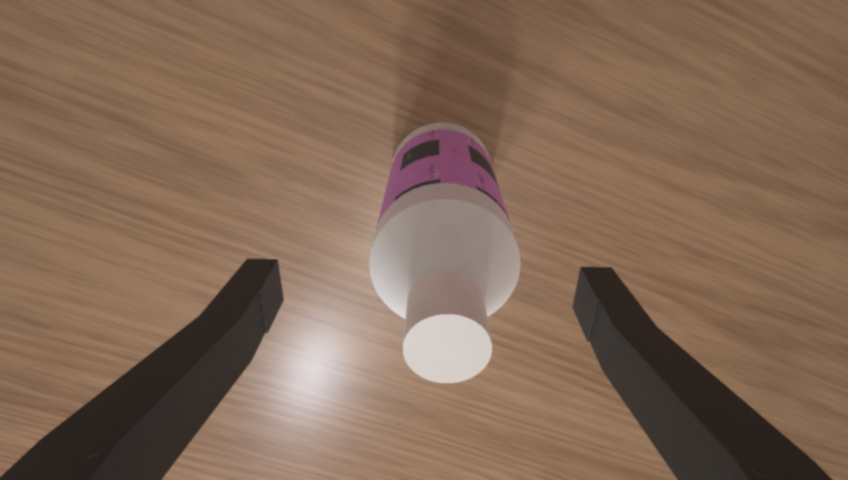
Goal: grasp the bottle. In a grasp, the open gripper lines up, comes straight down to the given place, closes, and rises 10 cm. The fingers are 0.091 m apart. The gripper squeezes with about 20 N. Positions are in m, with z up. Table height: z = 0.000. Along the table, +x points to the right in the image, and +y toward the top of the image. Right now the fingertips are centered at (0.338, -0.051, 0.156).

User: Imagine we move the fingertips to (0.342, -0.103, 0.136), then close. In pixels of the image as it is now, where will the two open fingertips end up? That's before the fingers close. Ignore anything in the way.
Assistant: (322, 363) and (551, 370)

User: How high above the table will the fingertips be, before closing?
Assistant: 0.136 m

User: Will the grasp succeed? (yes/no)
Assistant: no
